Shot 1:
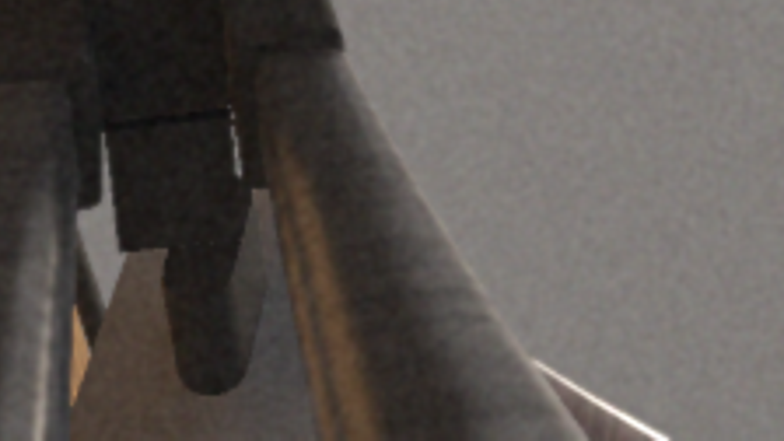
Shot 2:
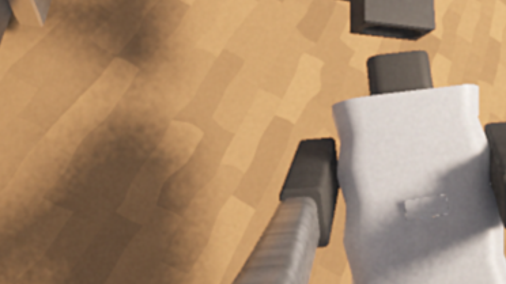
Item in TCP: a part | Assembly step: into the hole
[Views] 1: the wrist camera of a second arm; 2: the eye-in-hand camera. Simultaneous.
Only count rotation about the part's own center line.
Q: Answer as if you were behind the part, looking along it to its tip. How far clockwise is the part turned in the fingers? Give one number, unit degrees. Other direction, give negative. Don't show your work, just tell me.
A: 9
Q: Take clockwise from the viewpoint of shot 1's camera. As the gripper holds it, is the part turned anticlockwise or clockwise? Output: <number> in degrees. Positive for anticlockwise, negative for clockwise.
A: 9
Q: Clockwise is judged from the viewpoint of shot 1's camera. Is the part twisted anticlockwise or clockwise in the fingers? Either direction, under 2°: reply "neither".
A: Anticlockwise
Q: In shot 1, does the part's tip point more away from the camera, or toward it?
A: Toward
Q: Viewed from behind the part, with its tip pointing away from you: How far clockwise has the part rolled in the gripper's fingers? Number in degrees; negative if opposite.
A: 9
